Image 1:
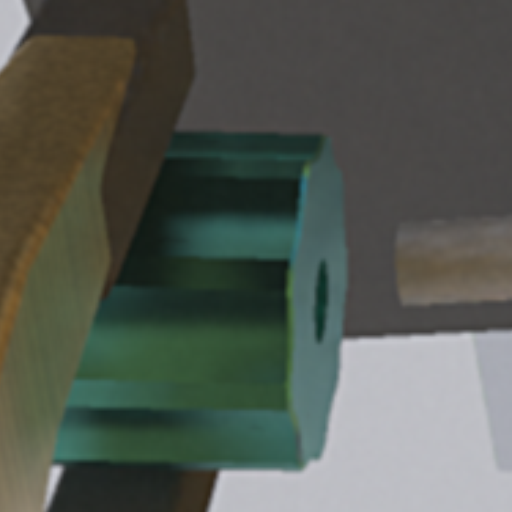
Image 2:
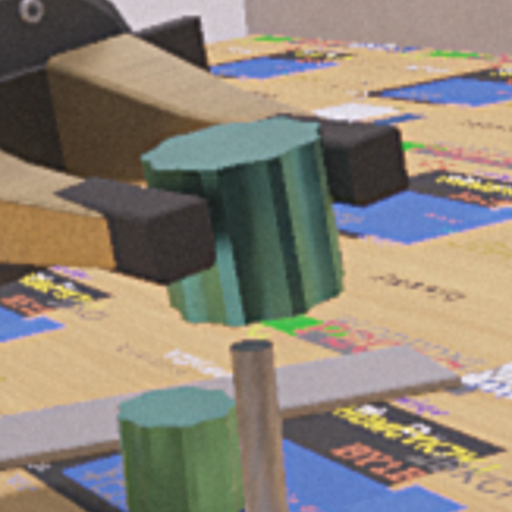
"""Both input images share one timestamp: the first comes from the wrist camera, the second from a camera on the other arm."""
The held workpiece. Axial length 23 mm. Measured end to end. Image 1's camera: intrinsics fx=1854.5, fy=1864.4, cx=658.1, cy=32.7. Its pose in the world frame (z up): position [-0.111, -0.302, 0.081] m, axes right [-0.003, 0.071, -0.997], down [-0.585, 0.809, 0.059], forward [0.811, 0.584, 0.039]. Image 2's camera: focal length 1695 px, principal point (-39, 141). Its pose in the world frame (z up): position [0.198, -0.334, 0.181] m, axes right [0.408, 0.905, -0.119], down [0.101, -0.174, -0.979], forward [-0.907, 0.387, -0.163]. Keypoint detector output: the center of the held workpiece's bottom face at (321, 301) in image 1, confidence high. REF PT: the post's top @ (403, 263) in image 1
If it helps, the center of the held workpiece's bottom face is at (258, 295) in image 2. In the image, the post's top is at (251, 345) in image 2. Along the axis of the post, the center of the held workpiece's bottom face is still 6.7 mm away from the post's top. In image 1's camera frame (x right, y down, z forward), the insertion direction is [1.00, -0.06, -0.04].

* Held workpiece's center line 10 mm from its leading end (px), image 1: (192, 298)
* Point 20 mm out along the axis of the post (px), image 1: (148, 277)
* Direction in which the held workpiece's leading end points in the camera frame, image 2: [0.20, 0.96, 0.21]
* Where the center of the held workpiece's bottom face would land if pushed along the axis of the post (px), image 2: (262, 339)
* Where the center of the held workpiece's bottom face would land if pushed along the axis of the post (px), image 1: (407, 296)

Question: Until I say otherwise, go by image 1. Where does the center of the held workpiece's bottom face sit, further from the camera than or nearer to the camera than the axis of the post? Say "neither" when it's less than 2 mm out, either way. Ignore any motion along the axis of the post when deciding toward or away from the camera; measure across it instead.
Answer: neither

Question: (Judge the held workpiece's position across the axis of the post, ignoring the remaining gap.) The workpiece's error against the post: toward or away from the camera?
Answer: Away

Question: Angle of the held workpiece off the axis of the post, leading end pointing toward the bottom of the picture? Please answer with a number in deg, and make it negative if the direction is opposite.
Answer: 4

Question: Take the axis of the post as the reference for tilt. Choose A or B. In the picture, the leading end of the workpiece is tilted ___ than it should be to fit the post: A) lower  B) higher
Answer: A

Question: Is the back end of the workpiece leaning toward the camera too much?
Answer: Yes

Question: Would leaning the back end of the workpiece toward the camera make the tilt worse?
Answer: Yes

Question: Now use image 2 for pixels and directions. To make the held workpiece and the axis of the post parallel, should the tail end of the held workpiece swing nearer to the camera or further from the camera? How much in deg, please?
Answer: Further, 3°
